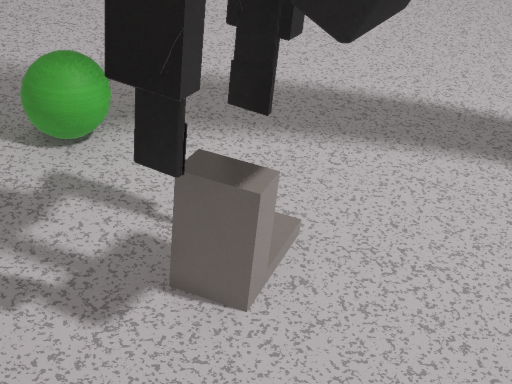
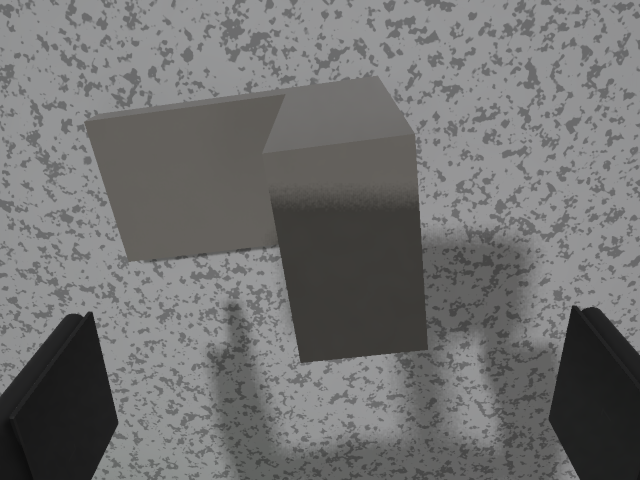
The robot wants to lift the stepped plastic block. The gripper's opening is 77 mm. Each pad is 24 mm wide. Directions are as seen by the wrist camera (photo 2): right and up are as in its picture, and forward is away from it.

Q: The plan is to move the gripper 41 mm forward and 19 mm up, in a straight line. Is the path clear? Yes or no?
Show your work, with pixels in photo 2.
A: Path of the gripper's tip: (331, 367) to (329, 251)
Height above the table: 79 mm to 34 mm
Nothing is in the way.
Answer: Yes

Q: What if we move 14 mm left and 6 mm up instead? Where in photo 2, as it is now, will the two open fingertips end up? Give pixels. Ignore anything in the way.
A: (26, 335) and (477, 330)
